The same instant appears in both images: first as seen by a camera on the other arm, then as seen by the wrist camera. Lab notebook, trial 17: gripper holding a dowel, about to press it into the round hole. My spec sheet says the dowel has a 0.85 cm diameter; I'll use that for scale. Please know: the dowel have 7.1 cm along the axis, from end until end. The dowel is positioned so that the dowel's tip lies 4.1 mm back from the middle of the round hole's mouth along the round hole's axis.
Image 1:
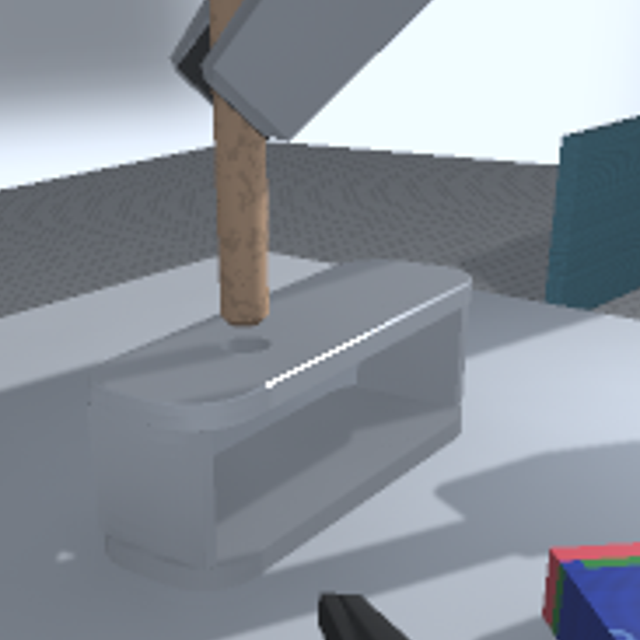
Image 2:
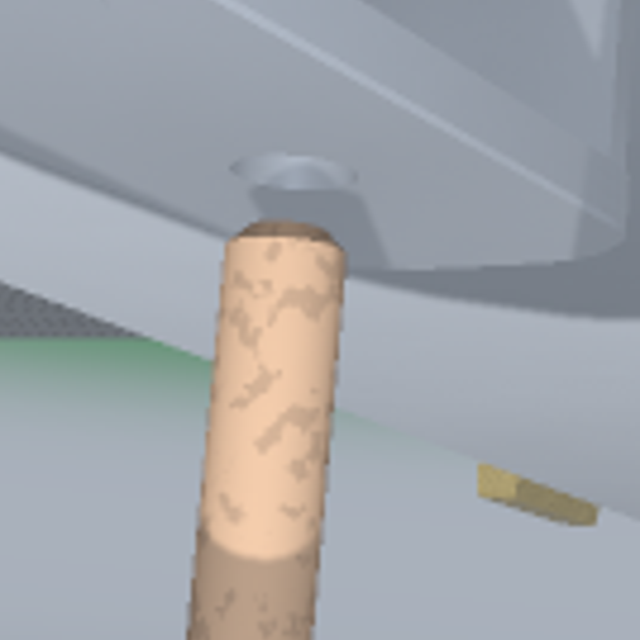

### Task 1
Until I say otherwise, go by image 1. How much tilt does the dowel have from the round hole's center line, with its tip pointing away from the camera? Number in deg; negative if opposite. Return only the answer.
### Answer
0
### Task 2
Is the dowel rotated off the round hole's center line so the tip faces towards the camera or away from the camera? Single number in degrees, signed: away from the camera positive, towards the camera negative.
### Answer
0
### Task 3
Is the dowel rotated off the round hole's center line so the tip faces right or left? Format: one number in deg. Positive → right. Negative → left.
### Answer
0
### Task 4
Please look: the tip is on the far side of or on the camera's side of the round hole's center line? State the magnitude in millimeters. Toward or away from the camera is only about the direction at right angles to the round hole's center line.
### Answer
0.1 mm to the far side
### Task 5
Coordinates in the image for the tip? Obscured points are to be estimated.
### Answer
(244, 322)
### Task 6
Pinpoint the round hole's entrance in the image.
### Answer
(246, 344)
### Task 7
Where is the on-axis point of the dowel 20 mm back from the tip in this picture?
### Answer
(241, 208)
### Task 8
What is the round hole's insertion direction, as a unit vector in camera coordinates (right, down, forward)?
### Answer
[0.07, 0.89, 0.45]
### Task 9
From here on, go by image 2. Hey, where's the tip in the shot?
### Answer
(287, 230)
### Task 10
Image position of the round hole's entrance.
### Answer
(294, 173)
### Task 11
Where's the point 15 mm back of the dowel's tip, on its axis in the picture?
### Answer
(267, 441)
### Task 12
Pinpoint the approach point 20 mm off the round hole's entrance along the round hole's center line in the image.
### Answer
(268, 454)
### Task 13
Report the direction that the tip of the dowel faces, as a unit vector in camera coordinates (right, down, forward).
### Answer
[0.10, -0.99, 0.11]
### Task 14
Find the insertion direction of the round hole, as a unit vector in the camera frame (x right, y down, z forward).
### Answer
[0.09, -0.99, 0.11]
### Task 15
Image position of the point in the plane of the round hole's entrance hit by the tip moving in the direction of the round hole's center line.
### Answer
(292, 173)
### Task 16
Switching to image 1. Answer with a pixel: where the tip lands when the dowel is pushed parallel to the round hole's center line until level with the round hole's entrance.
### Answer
(245, 344)
